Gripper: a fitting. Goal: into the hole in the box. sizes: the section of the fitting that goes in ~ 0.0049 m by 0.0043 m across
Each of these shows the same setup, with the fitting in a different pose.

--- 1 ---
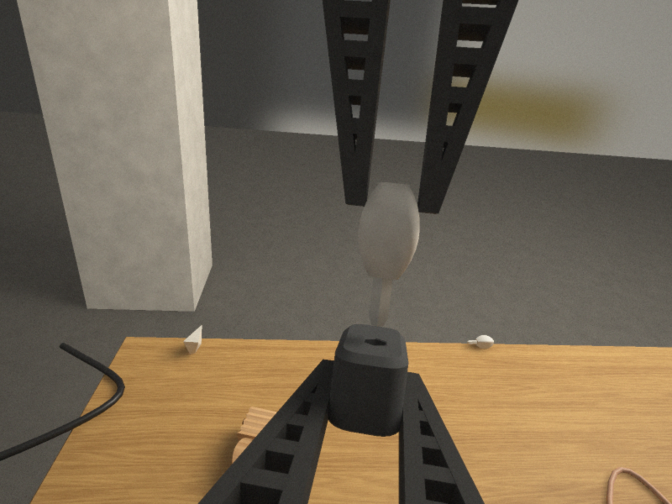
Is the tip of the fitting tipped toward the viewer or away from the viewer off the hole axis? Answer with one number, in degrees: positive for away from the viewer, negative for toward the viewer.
0

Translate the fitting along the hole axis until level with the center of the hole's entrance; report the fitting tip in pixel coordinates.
[375, 341]

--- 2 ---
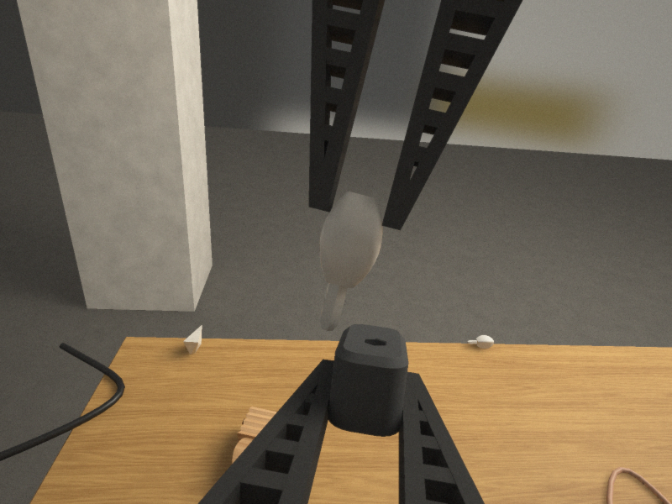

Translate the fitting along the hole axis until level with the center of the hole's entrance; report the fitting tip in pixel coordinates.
[326, 334]

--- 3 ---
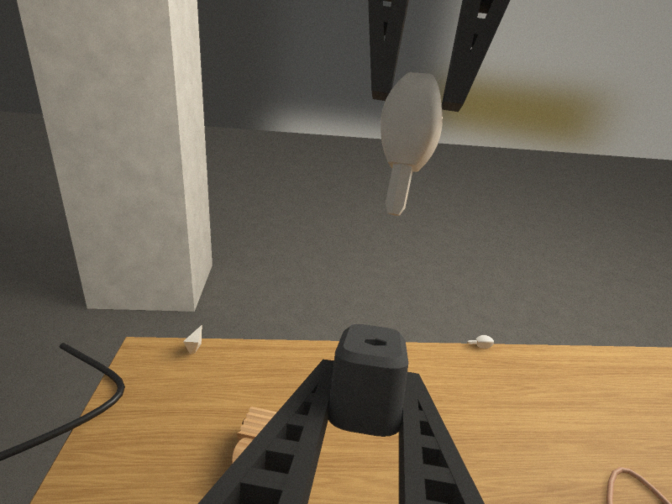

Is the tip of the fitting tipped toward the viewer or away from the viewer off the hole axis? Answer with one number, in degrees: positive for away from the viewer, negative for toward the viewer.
-6

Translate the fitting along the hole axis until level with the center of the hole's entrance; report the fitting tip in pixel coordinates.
[378, 338]

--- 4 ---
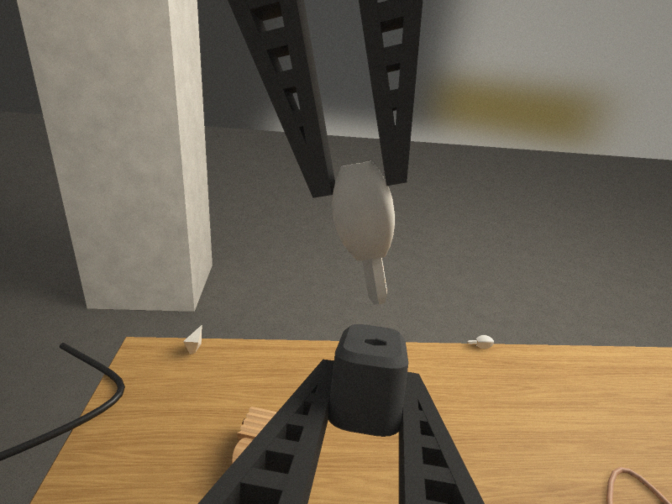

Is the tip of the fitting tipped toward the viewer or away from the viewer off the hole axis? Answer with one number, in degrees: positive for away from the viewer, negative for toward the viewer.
+9

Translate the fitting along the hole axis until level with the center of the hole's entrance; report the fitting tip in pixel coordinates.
[374, 339]

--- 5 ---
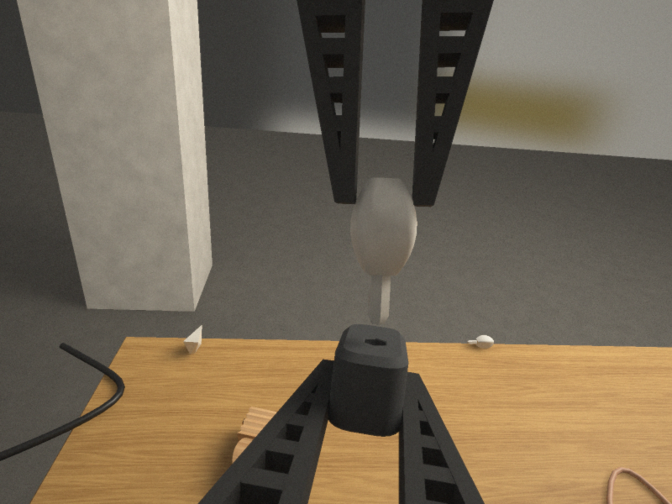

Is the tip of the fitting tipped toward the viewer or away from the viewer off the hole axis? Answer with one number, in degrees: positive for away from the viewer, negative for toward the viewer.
-1

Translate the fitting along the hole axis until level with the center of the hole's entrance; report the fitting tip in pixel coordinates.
[375, 344]

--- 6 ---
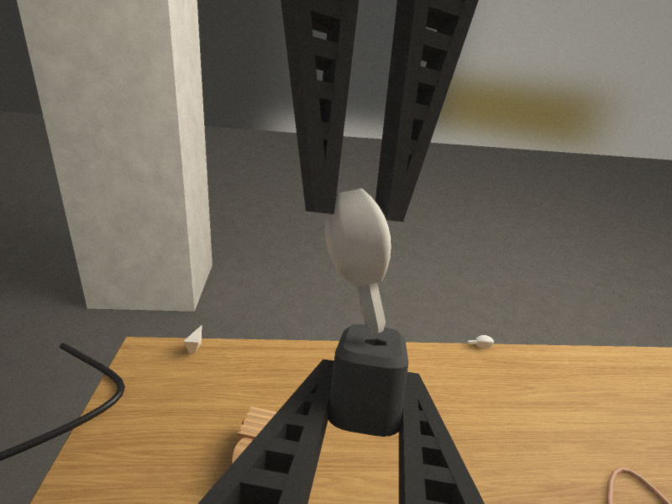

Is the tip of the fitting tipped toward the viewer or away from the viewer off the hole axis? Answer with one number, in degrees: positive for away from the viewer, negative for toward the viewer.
-2

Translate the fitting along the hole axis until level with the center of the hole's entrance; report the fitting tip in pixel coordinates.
[375, 343]

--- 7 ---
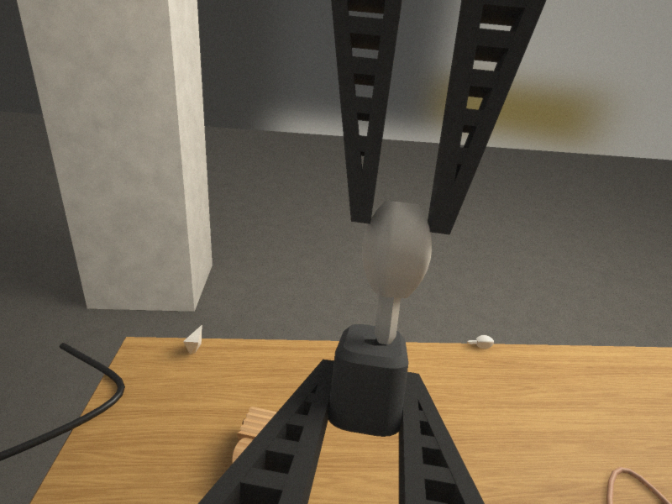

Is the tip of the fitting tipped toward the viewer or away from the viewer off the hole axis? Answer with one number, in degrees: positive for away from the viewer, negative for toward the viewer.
0

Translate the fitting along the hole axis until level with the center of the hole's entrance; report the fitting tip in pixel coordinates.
[384, 343]

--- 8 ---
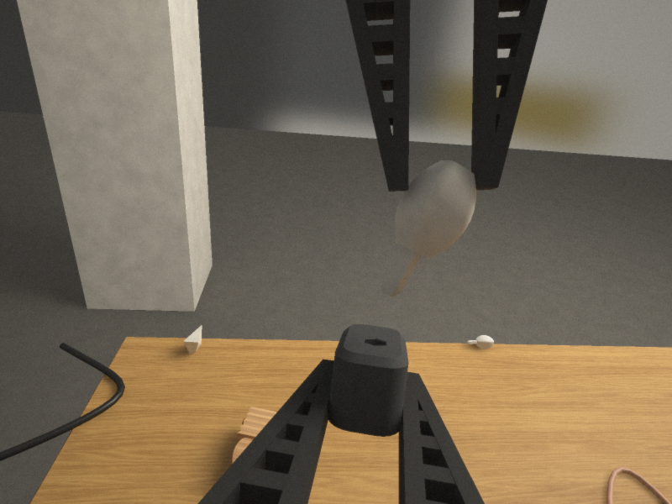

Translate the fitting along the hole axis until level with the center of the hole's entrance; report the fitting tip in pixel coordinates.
[381, 342]
